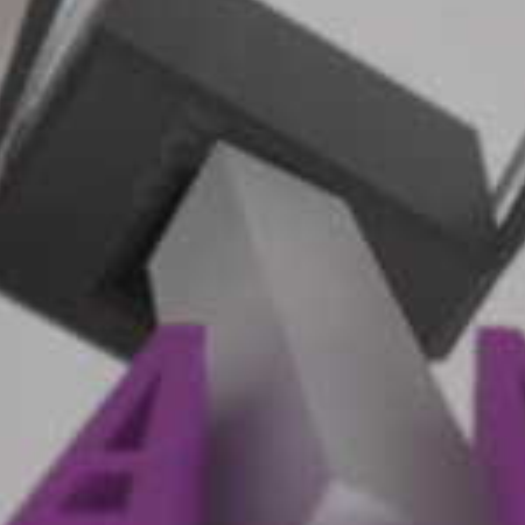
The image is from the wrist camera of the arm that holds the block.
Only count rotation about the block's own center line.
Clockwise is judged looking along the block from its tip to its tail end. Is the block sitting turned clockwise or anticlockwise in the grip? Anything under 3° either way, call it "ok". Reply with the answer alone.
Anticlockwise
